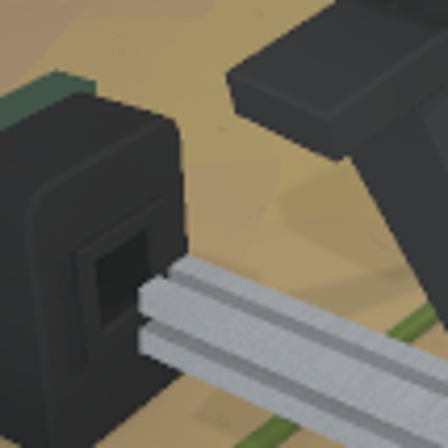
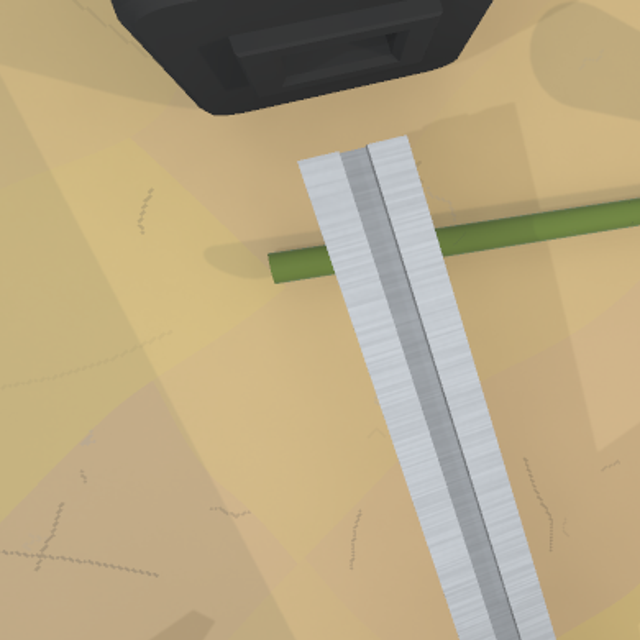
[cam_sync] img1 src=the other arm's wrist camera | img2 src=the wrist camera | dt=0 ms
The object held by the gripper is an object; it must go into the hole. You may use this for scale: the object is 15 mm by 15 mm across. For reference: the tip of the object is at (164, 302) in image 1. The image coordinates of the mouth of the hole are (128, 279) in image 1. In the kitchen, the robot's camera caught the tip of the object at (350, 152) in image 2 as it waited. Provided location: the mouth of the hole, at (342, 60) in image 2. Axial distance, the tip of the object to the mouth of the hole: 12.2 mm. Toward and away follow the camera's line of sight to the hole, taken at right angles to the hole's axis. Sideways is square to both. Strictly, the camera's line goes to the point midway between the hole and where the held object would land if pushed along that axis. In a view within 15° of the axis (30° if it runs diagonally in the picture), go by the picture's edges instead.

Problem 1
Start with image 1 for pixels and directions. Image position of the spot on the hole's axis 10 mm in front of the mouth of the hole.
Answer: (165, 293)
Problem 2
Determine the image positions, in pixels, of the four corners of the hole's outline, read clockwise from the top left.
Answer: (98, 263), (150, 229), (155, 294), (105, 330)
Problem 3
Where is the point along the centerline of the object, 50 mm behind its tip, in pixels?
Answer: (374, 393)
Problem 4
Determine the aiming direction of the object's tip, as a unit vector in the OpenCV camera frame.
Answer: [-0.85, -0.25, 0.47]
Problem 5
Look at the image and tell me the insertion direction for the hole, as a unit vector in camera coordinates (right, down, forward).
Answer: [-0.85, -0.21, 0.48]
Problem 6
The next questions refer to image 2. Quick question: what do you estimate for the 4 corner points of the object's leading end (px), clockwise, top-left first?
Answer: (297, 161), (406, 134), (396, 144), (299, 167)
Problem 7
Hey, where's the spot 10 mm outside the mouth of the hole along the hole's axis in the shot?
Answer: (365, 132)
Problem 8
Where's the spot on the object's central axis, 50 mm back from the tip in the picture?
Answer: (449, 463)
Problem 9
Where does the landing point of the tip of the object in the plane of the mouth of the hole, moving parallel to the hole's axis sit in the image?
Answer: (322, 64)
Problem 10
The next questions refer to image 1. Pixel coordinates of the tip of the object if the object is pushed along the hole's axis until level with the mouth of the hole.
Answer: (119, 285)
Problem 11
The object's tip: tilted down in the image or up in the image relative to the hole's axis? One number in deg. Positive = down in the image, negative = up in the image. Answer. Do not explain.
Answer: -2
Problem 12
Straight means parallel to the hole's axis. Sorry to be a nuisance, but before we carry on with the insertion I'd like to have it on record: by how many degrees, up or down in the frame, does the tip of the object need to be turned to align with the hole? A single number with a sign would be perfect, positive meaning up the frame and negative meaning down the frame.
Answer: -2°
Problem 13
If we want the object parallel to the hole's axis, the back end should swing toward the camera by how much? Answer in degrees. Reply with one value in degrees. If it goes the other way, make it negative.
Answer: +2
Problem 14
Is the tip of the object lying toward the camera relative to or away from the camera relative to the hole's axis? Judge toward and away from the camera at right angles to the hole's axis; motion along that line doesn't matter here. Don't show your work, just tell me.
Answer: toward
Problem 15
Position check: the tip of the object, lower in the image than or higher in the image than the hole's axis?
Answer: lower
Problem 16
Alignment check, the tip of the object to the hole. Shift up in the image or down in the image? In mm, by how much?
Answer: up, 1.8 mm
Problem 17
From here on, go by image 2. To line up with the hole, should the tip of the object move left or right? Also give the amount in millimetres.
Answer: right, 2.8 mm
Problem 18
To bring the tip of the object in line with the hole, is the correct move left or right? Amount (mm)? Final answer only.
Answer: right, 2.8 mm
